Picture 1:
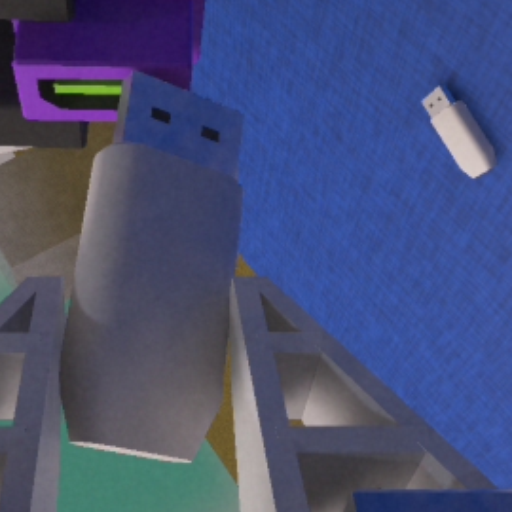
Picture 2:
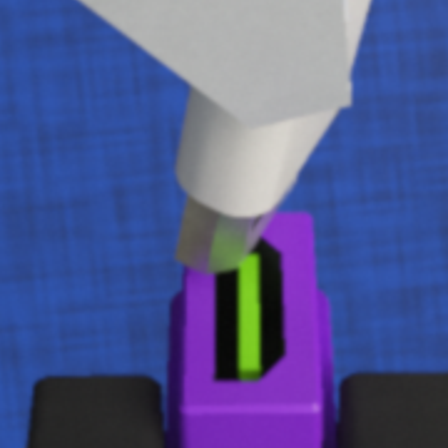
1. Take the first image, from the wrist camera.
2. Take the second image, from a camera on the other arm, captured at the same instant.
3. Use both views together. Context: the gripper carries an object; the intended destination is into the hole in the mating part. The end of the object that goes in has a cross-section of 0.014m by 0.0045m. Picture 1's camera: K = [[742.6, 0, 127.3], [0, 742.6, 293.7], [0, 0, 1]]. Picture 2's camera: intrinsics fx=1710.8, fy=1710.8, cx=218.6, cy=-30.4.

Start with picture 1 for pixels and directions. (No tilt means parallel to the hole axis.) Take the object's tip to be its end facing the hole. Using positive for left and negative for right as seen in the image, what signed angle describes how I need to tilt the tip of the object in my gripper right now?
6°
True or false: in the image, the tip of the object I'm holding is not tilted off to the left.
True
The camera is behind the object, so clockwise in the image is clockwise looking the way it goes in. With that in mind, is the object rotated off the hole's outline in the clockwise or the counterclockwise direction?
It's rotated off in the clockwise direction.
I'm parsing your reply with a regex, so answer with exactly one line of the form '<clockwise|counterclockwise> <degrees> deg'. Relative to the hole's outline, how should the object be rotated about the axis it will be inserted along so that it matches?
counterclockwise 27 deg
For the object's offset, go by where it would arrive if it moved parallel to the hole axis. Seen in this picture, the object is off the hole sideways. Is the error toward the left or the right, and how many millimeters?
Toward the right, 9 mm
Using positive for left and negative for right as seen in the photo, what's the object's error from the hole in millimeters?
-9 mm
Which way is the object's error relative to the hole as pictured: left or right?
Right
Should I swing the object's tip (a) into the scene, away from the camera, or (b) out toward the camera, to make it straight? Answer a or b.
a
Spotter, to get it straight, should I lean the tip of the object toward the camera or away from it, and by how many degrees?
Away from the camera, 9°
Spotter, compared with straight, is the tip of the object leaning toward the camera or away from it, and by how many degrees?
Toward the camera, 9°
